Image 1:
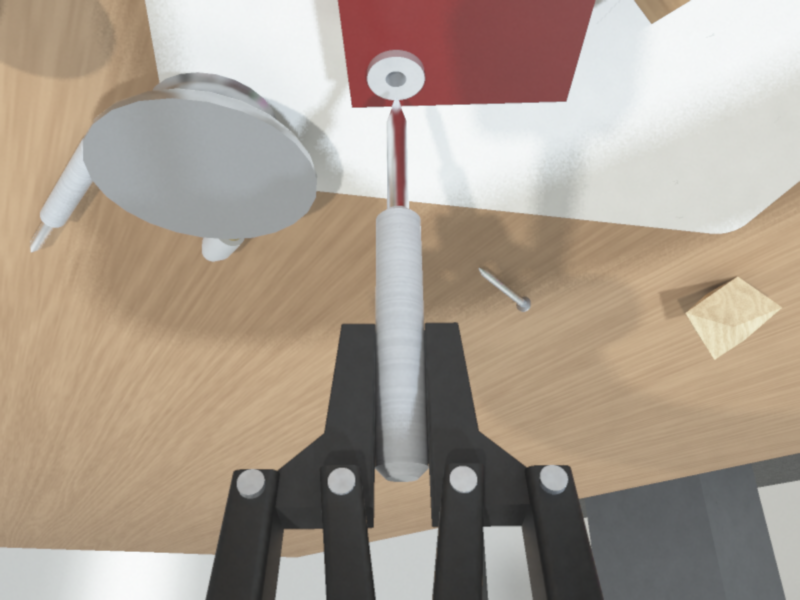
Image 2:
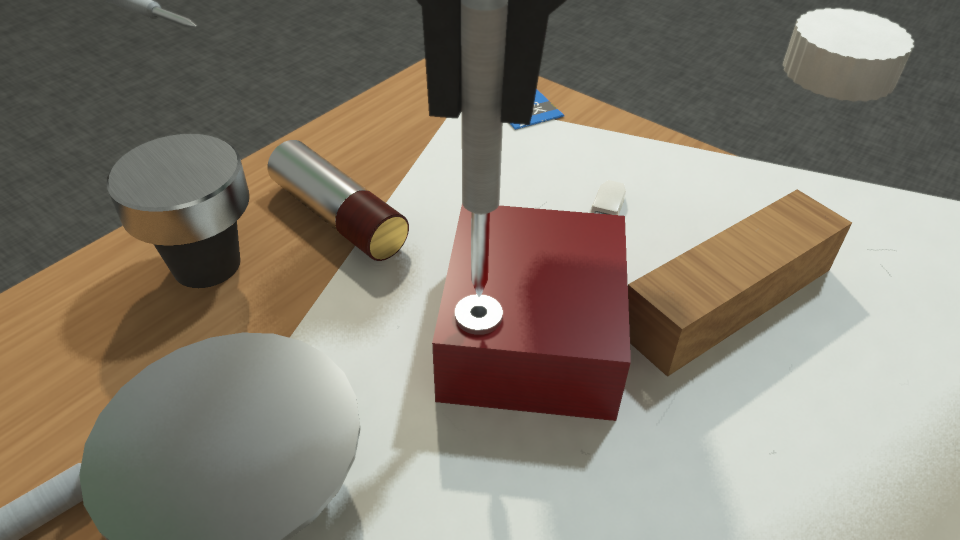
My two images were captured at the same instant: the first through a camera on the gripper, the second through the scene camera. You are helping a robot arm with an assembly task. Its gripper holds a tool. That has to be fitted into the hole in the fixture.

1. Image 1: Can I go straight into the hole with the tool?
Yes. It's lined up and straight, so push it straight in.
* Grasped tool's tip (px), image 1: (396,99)
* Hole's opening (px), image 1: (395,79)
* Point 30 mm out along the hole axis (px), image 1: (397,172)
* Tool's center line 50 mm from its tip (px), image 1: (398,269)
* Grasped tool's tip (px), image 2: (479,296)
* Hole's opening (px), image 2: (478,311)
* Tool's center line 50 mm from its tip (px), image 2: (481,162)
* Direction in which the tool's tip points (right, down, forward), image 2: [-0.01, 0.72, 0.69]
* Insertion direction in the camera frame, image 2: [-0.01, 0.72, 0.70]
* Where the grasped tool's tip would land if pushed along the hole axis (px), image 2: (478,311)
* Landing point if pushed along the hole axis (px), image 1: (396,79)
